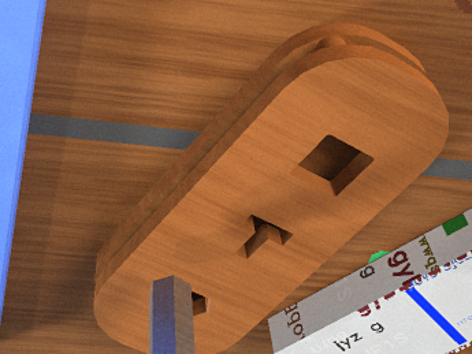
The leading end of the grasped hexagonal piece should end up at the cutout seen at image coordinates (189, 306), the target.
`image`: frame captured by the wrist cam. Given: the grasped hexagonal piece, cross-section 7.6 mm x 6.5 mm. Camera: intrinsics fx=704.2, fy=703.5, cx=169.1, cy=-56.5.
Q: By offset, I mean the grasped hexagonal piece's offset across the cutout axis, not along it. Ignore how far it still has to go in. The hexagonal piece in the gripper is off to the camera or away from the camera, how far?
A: To the camera, 14.8 mm.
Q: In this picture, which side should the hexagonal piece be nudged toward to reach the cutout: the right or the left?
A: It should be nudged toward the right.
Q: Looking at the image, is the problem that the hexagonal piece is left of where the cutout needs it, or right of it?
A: It's left of it.
